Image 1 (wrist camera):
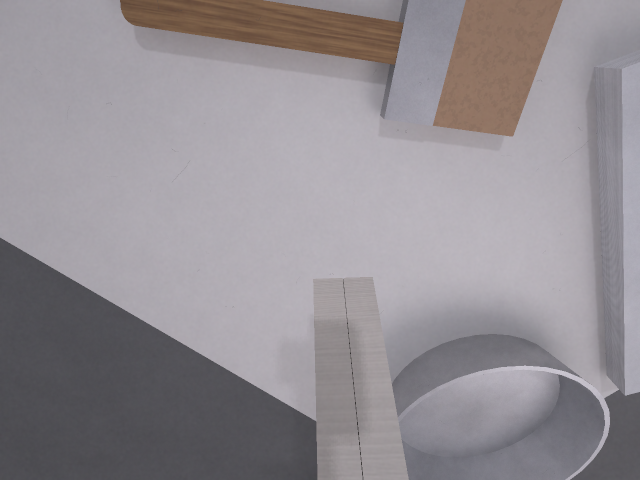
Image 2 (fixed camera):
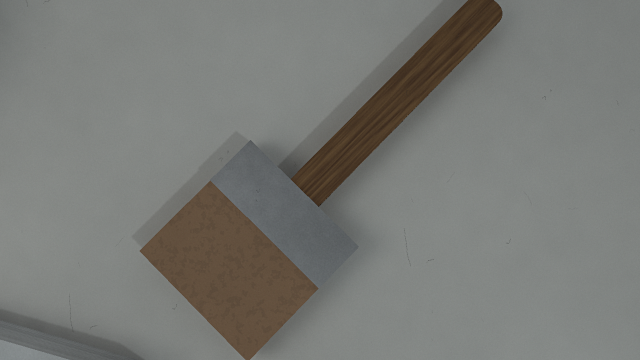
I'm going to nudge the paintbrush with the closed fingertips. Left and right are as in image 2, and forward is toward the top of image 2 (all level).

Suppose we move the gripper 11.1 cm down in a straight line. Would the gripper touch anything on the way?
Yes
